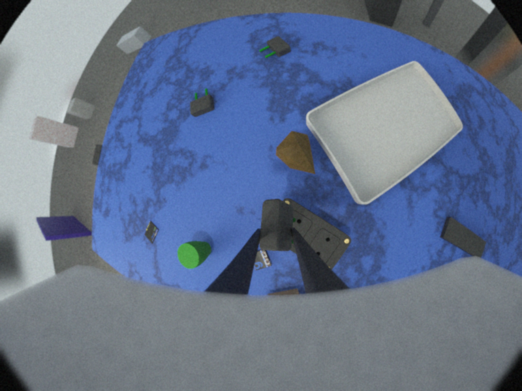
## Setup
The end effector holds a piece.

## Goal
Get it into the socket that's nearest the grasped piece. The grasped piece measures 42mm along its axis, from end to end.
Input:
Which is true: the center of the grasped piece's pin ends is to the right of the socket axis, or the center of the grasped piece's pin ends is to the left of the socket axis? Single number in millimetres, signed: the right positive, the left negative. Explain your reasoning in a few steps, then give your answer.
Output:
Tip at (293, 230), socket at (294, 228)
Gap along the axis ≈ 38.3 mm
Pushed straight in, it lands at (295, 225)
Its miss has a component of 0.9 px to the right
Scale that way ≈ 0.91 px/mm
Offset = 0.9 / 0.91 = 1.0 mm
=> +1.0
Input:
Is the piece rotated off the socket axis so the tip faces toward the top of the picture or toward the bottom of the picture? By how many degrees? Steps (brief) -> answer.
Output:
Tip at (293, 230)
30 mm back along its center line: (277, 226)
If it were straight, that would be at (290, 236)
The difference has a component of 9.8 px toward the top of the picture
At about 1.33 px/mm, that's 9.8 / 1.33 = 7.4 mm
Its rear end leans asin(7.4 / 30) = 14° that way, so its tip points toward the bottom of the picture
=> 14 deg down
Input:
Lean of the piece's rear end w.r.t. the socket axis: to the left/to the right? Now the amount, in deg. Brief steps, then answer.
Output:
Tip at (293, 230)
30 mm back along its center line: (277, 226)
If it were straight, that would be at (290, 236)
The difference has a component of 13.8 px to the left
At about 1.34 px/mm, that's 13.8 / 1.34 = 10.3 mm
Its rear end leans asin(10.3 / 30) = 20° that way, so its tip points to the right
=> 20 deg left
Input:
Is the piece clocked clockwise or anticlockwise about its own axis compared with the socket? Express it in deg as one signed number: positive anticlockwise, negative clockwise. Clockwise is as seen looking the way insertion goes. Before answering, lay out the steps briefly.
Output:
Across its tip, its midline runs from (292, 243) to (293, 217)
Matched to the socket, that would run from (286, 241) to (300, 219)
So it's rolled about 33° anticlockwise
=> +33
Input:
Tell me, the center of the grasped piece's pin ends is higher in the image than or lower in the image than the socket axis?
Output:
Higher
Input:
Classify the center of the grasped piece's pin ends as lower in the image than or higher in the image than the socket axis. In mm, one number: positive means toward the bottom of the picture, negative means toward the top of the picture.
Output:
-3.7
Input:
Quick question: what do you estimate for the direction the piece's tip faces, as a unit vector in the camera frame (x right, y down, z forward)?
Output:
[0.54, 0.27, 0.80]
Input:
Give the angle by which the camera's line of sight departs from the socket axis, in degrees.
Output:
9
